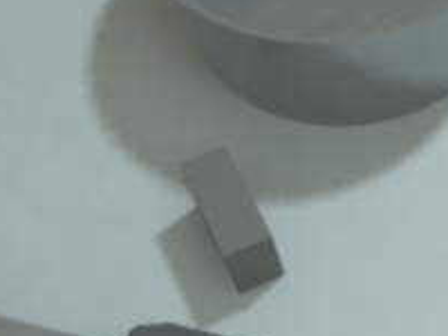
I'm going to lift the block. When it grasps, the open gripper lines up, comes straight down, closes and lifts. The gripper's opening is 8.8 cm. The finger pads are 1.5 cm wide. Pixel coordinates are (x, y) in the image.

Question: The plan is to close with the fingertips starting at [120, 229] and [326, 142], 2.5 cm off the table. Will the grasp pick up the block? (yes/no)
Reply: yes
